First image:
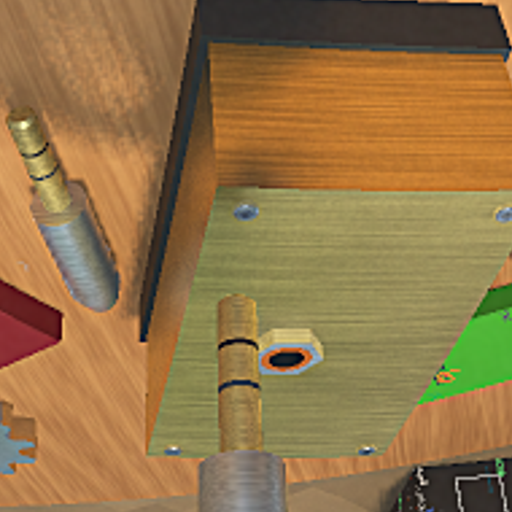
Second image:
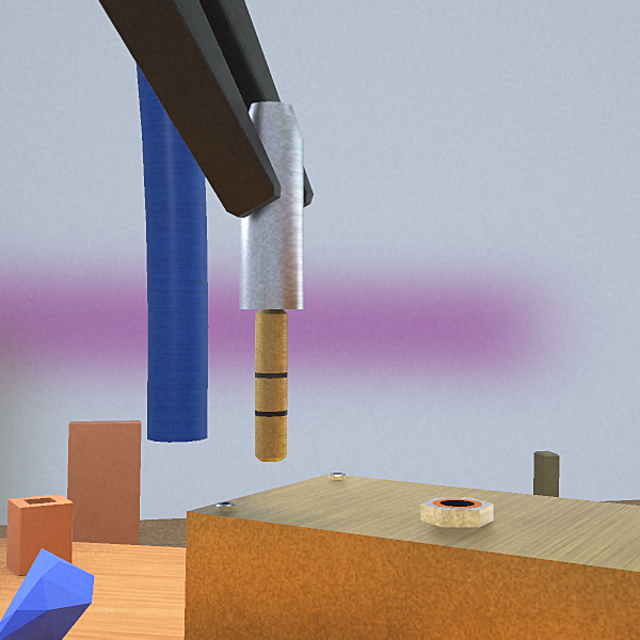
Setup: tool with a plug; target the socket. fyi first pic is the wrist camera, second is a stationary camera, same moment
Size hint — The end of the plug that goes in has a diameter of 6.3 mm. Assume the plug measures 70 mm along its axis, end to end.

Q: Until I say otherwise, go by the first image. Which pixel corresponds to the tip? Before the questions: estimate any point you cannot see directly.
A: (236, 301)
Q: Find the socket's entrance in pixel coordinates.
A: (286, 359)
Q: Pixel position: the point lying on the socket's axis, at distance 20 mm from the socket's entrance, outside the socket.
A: (294, 451)
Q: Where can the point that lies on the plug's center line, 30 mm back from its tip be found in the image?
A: (241, 467)
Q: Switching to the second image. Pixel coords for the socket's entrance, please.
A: (457, 503)
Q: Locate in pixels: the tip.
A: (271, 460)
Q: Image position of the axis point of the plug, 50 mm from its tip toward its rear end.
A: (271, 208)
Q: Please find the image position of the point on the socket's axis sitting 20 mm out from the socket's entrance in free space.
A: (458, 401)
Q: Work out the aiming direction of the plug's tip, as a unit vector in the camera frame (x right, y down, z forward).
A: [0.00, 1.00, 0.00]
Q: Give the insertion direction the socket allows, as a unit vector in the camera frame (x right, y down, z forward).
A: [-0.02, 1.00, -0.02]
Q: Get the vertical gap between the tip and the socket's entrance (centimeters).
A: 0.77 cm
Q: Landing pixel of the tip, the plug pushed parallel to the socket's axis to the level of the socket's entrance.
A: (270, 499)
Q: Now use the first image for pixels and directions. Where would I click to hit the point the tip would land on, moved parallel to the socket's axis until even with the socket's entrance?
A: (233, 262)
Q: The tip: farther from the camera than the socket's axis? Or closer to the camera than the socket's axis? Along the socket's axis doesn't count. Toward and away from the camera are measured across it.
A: closer
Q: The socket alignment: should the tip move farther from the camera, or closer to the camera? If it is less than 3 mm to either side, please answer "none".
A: farther
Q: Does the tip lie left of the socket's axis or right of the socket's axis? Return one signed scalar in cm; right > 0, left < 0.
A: -0.79
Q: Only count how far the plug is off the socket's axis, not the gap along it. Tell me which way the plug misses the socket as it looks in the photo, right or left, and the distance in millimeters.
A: Left, 7.9 millimeters
